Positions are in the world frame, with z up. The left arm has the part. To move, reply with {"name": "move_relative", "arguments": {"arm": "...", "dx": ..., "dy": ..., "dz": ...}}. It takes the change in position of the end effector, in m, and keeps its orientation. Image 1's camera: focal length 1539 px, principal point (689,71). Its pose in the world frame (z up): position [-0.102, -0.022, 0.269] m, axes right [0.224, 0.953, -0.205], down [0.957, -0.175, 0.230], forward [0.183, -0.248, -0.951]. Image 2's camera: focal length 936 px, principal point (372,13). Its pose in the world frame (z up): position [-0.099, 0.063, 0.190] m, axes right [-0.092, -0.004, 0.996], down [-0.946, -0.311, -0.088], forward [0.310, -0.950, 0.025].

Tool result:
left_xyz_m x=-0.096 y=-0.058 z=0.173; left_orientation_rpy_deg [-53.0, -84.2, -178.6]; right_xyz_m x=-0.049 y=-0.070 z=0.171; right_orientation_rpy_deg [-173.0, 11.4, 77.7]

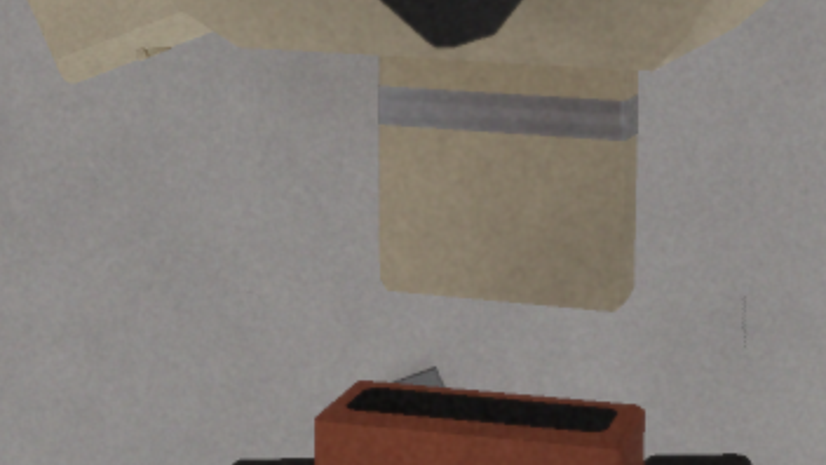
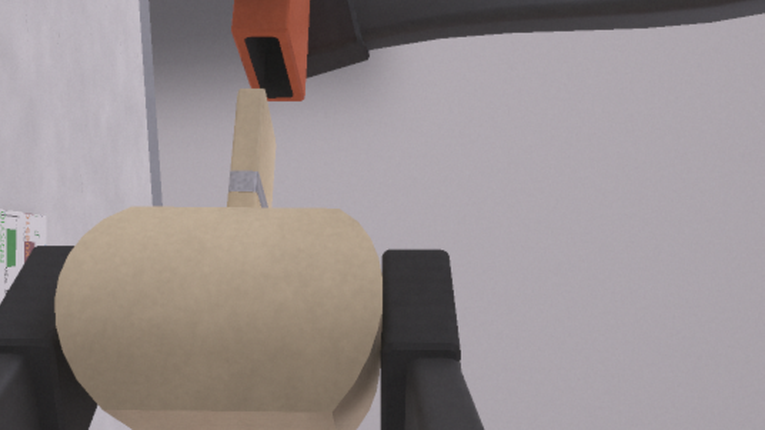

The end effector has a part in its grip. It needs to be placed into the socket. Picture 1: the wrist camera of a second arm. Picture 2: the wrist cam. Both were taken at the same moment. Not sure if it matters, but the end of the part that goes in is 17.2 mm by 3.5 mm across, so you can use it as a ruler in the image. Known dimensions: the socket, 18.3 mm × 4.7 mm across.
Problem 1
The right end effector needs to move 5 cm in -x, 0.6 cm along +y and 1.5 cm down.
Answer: {"name": "move_relative", "arguments": {"arm": "right", "dx": -0.050, "dy": 0.006, "dz": -0.015}}
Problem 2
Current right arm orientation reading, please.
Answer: [-173.0, 11.4, 77.7]
